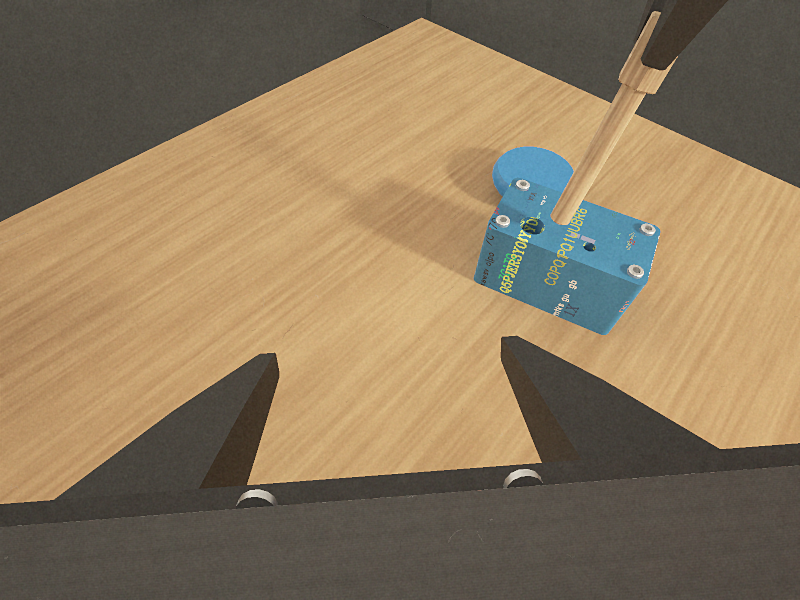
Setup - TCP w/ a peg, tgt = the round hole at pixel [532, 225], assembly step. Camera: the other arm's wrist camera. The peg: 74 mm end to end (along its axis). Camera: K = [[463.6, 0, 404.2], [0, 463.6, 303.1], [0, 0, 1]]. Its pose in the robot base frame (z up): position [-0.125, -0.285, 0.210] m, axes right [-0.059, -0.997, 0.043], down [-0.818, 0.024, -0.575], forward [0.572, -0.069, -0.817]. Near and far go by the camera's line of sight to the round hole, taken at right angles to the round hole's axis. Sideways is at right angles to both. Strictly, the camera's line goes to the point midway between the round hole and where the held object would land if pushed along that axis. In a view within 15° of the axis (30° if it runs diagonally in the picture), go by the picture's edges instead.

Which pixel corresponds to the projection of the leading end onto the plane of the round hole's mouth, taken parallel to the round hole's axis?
(553,233)
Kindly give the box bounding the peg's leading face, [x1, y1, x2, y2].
[551, 214, 567, 225]
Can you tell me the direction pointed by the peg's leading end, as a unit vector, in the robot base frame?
[-0.12, 0.18, -0.98]
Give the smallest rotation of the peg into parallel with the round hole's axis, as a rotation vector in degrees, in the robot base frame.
[-10, -7, 0]
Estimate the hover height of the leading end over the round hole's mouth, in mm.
8.4 mm
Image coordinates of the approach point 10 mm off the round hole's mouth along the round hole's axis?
(538,208)
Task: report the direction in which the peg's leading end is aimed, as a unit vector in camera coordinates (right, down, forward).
[-0.21, 0.66, 0.72]
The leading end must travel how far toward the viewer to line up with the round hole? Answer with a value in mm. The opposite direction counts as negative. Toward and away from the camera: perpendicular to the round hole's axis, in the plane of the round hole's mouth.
-0.8
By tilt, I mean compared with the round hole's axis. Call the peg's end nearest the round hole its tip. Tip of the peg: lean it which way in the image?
Right
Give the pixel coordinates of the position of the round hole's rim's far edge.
(535,217)
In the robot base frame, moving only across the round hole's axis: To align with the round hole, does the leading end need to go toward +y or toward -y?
+y
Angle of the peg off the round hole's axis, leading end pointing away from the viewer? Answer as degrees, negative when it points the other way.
-11
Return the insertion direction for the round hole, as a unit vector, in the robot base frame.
[0.00, 0.00, -1.00]
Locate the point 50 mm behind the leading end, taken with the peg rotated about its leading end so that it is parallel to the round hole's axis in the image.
(608,106)
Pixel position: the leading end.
(559,219)
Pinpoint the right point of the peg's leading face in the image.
(567,223)
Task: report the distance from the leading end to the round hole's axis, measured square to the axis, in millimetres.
9.3 mm
